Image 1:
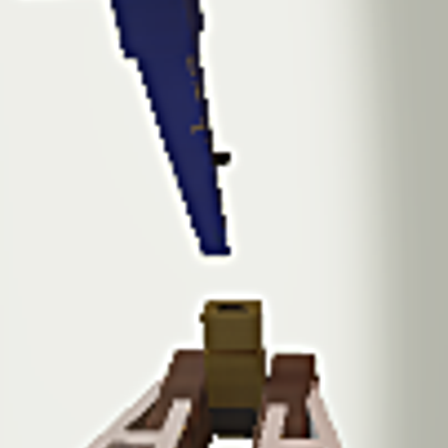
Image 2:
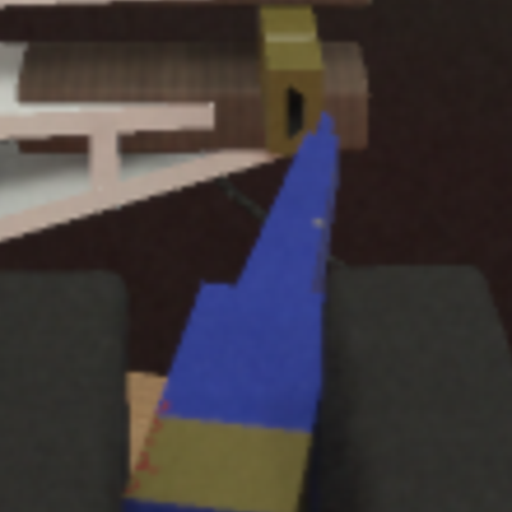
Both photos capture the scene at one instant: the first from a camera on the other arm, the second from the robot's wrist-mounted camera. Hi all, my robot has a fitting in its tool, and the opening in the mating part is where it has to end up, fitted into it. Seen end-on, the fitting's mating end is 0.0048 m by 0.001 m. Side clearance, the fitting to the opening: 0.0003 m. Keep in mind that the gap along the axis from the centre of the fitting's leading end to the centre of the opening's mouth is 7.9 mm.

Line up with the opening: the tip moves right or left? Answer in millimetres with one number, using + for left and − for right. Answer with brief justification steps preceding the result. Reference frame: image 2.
Tip at [327, 136], opening at [295, 112]
Gap along the axis ≈ 7.9 mm
Pushed straight in, it lands at [320, 93]
Its miss has a component of 27.8 px right
Scale that way ≈ 10.57 px/mm
Offset = 27.8 / 10.57 = 2.6 mm
Answer: 2.6
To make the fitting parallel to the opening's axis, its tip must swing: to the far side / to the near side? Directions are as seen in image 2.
near side
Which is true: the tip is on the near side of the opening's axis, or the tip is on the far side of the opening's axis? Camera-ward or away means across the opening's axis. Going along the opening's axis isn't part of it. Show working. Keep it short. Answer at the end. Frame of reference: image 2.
Image 2: tip at [327, 136], opening at [295, 112]
Image 1: tip at [217, 255], opening at [231, 307]
Let g be the gap along the axis, d the offset away from image 2's camera, and s the offset to the right in image 2
s ≈ 2.6 mm
In image 2 it looks 2.4 mm out along the axis: 0.5 g + 0.87 d - 0.02 s = 2.4
In image 1 it looks 8.2 mm out along the axis: 0.88 g - 0.01 d + 0.47 s = 8.2
Solving: g = 7.9 mm, d = -1.7 mm
Answer: near side
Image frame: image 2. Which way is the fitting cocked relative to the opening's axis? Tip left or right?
right
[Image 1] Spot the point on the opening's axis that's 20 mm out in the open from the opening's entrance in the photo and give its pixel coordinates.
[223, 188]
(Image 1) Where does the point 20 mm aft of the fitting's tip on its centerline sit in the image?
[189, 145]
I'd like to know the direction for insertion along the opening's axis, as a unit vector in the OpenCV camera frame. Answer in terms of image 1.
[0.00, 0.97, 0.25]
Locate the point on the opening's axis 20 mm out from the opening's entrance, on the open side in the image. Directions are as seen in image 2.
[312, 233]
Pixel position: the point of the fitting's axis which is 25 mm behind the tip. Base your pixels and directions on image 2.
[291, 272]
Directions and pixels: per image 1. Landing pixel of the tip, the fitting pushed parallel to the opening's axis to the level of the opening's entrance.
[220, 300]
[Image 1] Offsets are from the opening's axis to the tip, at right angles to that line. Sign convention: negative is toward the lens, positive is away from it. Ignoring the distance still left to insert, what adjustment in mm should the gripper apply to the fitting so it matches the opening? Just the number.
-2.7
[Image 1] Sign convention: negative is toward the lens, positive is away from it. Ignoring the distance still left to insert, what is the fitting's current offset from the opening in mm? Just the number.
2.7
